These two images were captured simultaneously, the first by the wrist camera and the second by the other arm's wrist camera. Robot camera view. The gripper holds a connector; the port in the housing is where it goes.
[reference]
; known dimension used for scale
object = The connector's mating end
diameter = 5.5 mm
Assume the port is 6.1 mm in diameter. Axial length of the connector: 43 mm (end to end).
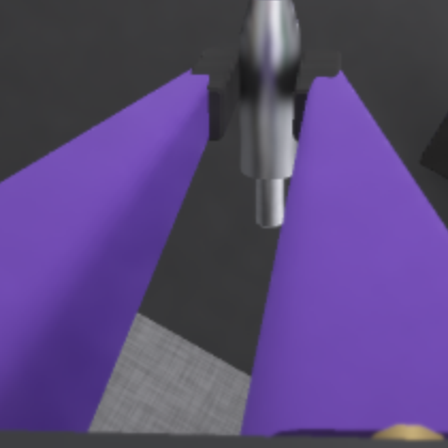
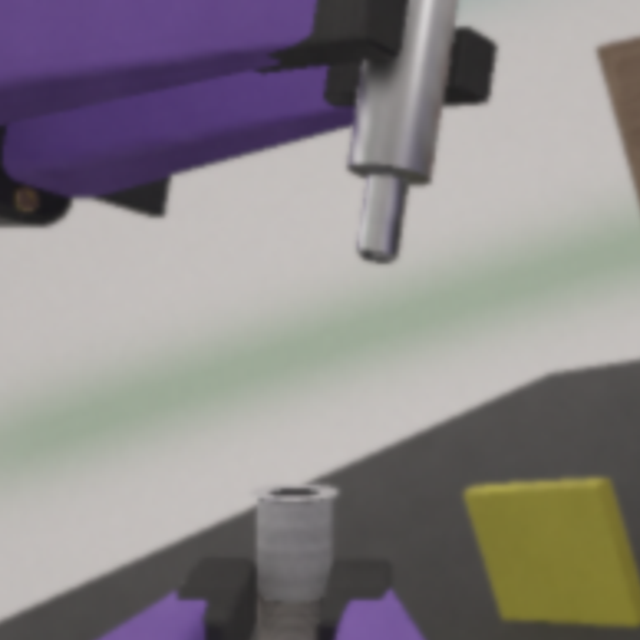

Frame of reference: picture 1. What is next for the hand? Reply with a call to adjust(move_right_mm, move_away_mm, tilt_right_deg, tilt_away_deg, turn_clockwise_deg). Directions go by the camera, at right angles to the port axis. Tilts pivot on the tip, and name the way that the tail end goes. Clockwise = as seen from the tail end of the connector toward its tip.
adjust(16.4, 3.3, 12, 1, 0)
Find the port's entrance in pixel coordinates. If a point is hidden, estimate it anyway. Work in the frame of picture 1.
(324, 365)
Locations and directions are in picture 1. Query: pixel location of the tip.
(270, 223)
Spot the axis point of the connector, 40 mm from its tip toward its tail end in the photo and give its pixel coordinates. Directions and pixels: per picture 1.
(270, 12)
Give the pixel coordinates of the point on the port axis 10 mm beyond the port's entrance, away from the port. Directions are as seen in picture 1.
(336, 319)
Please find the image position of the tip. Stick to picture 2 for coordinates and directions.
(376, 260)
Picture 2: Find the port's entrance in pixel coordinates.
(294, 492)
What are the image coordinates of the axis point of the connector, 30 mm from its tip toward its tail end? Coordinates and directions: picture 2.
(411, 28)
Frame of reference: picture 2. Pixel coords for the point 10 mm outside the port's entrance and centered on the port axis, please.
(293, 408)
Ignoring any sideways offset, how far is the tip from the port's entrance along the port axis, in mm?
27 mm
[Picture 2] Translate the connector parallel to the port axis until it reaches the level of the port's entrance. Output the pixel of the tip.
(376, 473)
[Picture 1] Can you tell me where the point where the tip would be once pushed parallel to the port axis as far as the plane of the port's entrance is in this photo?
(239, 353)
